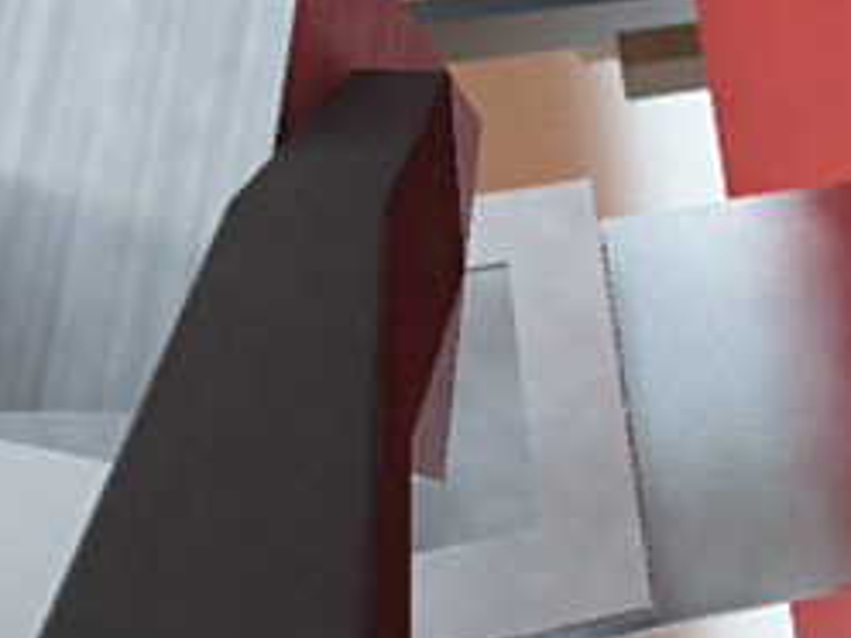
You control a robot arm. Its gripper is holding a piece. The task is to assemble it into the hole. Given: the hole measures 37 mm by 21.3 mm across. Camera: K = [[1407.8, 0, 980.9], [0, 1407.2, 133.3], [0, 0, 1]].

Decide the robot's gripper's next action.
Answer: Tilt the piece's rear end 3° right and 3° up in the image, pivoting on its leading end. Roll it 12° counterclockwise, as seen from its rear end. Move the piece 2.5 mm left. Then slide it straight in.
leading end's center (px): (356, 294)
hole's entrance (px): (440, 405)
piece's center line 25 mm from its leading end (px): (262, 228)
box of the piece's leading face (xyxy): [217, 116, 481, 485]
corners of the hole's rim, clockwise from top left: (345, 287), (507, 261), (539, 527), (367, 563)
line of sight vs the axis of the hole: 15°
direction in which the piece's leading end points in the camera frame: [-0.12, 0.32, 0.94]
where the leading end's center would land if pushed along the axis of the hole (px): (460, 407)
